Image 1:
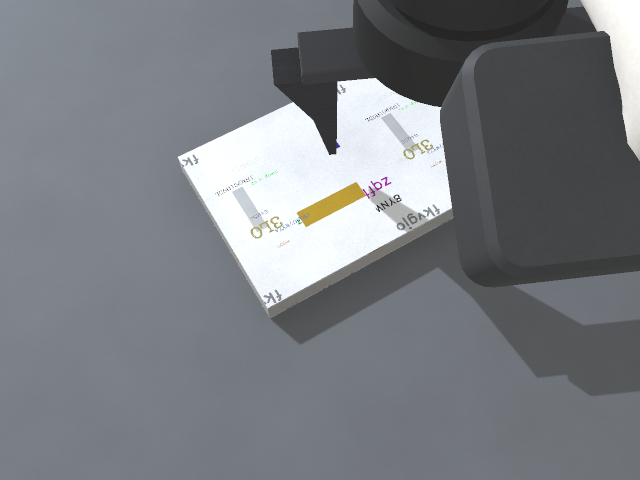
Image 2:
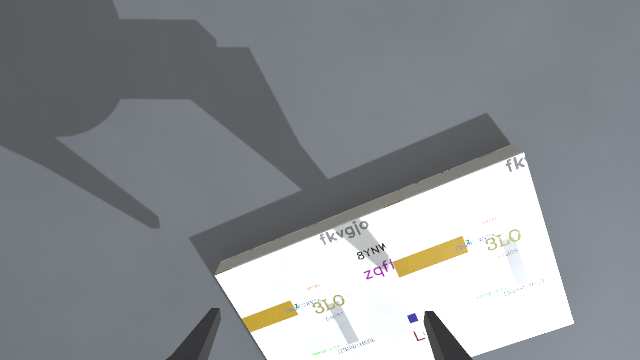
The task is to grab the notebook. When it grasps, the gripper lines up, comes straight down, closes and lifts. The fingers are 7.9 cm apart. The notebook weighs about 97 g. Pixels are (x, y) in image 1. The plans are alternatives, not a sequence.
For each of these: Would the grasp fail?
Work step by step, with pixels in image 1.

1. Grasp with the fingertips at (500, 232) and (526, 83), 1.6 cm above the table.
Way in: clear.
Between the pads: nothing. They close 0.5 cm short of it.
Answer: Yes.

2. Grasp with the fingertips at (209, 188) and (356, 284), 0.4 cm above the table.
Way in: a finger hits the notebook at (203, 184).
Answer: Yes.
